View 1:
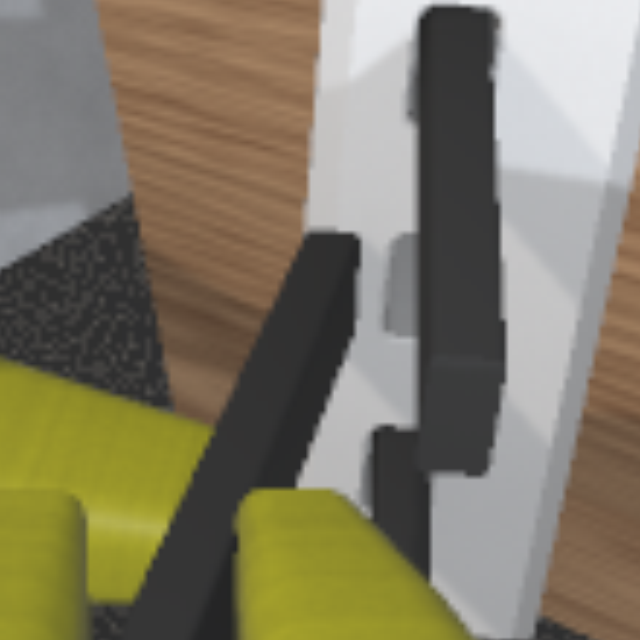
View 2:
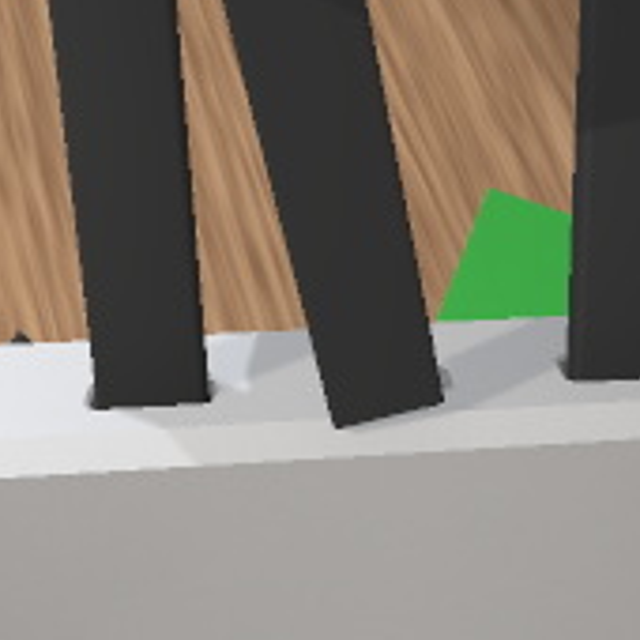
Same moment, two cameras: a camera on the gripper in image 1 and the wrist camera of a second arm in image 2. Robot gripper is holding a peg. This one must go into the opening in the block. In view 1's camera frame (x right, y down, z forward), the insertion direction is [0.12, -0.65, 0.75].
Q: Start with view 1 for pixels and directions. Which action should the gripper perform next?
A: Swing the peg's rear end 9.1 degrees to the right and 10.8 degrees away from the viewer, pivoting on its tip. Twist it 2.9 degrees clockwise, as seen from its rear end. Move the peg 6.8 mm to the right and 1.5 mm away from the viewer. Then push it straight in.
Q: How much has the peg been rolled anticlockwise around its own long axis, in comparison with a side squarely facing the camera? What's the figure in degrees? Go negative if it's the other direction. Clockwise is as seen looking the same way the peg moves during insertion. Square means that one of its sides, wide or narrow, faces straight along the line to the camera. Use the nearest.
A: 17.6
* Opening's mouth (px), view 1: (423, 291)
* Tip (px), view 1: (330, 282)
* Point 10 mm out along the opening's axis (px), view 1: (423, 380)
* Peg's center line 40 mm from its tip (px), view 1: (194, 604)
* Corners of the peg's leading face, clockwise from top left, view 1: (305, 227), (361, 234), (355, 337), (301, 329)
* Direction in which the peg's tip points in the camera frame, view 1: [0.29, -0.49, 0.83]
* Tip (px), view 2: (385, 401)
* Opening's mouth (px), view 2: (391, 377)
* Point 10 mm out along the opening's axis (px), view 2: (389, 261)
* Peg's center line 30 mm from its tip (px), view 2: (299, 22)
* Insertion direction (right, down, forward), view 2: [0.01, 0.92, 0.38]
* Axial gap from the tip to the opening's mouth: 1.2 mm
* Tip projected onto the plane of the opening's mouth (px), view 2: (386, 415)
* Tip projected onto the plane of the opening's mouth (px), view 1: (331, 273)
